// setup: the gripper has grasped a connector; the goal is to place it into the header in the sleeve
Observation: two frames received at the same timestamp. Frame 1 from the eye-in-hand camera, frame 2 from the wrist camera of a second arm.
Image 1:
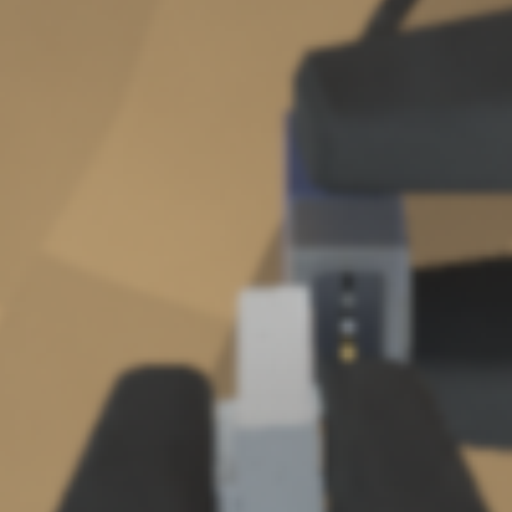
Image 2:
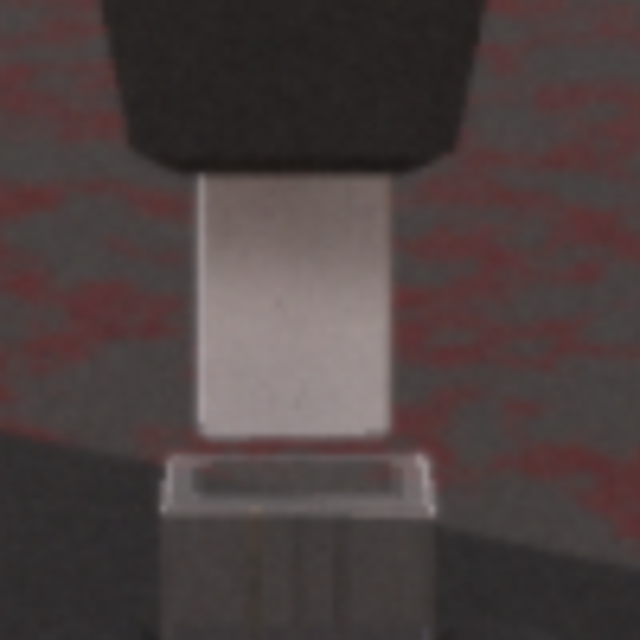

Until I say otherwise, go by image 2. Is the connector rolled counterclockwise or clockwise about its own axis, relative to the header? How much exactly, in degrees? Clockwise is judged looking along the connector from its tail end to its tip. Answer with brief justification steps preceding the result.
Across its tip, its midline runs from (199, 428) to (386, 424)
Matched to the header, that would run from (199, 426) to (386, 426)
So it's rolled about 4° counterclockwise
Answer: counterclockwise, 4°
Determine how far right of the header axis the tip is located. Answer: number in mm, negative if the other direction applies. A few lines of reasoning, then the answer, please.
Tip at (293, 426), header at (297, 479)
Gap along the axis ≈ 1.0 mm
Pushed straight in, it lands at (293, 446)
Its miss has a component of 4.1 px left
Scale that way ≈ 21.09 px/mm
Offset = 4.1 / 21.09 = 0.2 mm
Answer: -0.2
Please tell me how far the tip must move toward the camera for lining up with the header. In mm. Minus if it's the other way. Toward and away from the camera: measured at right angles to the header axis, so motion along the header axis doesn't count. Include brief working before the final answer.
Image 2: tip at (293, 426), header at (297, 479)
Image 1: tip at (276, 347), header at (349, 337)
Let g be the gap along the axis, d the offset away from image 2's camera, and s the offset to the right in image 2
s ≈ -0.2 mm
In image 2 it looks 2.5 mm out along the axis: 0.95 g + 0.32 d = 2.5
In image 1 it looks -4.8 mm across the axis (right is positive): -1.0 d + 0.08 s = -4.8
Solving: g = 1.0 mm, d = 4.8 mm
Answer: +4.8
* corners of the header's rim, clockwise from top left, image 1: (311, 272), (387, 271), (385, 400), (310, 401)
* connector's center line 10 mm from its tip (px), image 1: (278, 425)
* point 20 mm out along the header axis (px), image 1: (362, 501)
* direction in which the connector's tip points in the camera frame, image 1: [-0.03, -0.28, 0.96]
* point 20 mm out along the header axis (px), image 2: (297, 58)
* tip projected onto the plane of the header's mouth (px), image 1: (276, 340)
